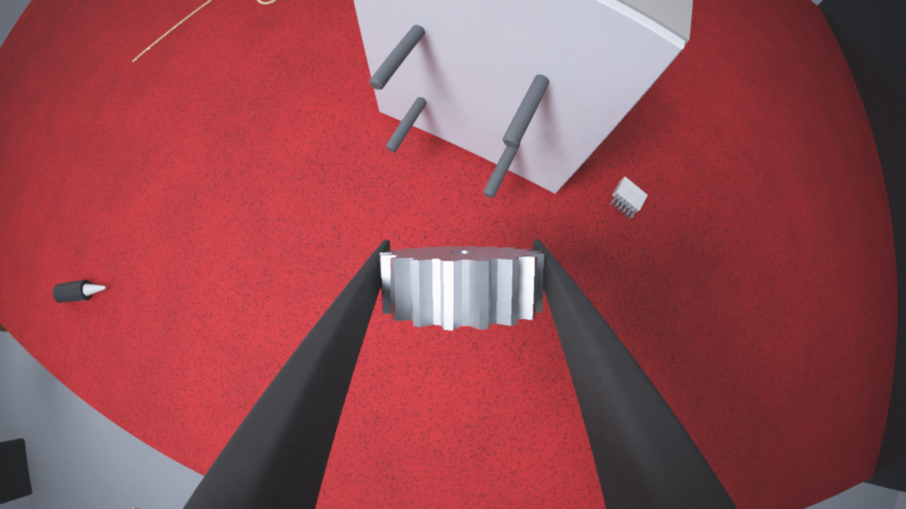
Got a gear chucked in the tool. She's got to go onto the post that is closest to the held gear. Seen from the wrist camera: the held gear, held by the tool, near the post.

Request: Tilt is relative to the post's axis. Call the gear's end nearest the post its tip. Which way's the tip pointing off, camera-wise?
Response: Toward the camera.
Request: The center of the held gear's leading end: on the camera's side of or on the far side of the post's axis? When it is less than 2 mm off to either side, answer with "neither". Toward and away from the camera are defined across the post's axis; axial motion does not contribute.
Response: camera's side
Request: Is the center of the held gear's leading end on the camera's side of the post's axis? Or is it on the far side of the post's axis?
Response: camera's side
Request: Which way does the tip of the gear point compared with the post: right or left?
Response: Left
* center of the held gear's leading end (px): x=461, y=252
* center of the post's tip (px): x=509, y=144
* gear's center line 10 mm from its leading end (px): x=461, y=283
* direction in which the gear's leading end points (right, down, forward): [0.00, -1.00, -0.10]
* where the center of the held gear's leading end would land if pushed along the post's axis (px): x=522, y=131
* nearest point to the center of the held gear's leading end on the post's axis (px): x=452, y=255
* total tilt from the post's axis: 32°
